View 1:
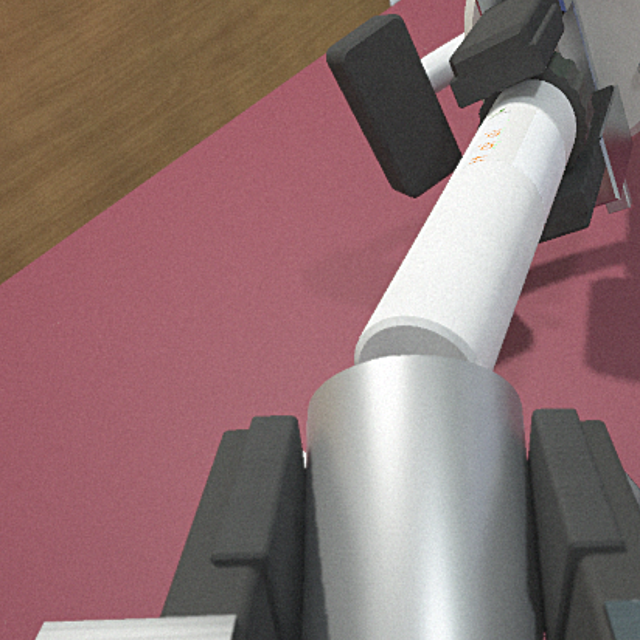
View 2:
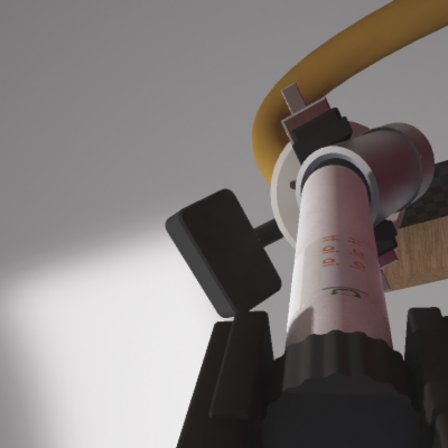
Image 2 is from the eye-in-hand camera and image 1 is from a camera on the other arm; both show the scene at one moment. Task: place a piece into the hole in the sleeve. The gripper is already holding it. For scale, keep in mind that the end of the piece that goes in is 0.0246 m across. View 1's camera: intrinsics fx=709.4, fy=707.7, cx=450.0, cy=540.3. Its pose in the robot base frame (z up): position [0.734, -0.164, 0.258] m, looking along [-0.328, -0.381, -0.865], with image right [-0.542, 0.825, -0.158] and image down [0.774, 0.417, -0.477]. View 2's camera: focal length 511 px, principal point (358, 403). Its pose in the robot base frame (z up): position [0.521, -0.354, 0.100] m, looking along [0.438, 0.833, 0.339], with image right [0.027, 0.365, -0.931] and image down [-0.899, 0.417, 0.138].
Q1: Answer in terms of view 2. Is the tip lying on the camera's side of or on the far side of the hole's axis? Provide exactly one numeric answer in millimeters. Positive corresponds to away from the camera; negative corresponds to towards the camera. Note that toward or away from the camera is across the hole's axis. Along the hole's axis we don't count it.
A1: -4.4

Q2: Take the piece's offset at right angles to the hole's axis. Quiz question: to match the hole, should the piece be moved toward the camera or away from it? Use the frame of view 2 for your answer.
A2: Away from it

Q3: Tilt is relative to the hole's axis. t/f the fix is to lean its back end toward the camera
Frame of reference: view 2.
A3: false

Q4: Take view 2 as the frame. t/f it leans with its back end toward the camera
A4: true
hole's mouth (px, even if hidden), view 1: (415, 418)
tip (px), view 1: (417, 378)
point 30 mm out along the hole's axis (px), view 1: (411, 276)
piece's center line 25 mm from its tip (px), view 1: (452, 303)
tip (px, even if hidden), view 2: (334, 199)
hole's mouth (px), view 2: (336, 196)
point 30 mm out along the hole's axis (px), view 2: (302, 214)
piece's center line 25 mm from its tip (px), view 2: (335, 225)
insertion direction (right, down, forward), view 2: [0.36, -0.52, 0.78]
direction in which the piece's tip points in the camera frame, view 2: [-0.04, -0.66, 0.75]
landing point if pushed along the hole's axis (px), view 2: (346, 193)
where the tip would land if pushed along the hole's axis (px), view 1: (419, 431)
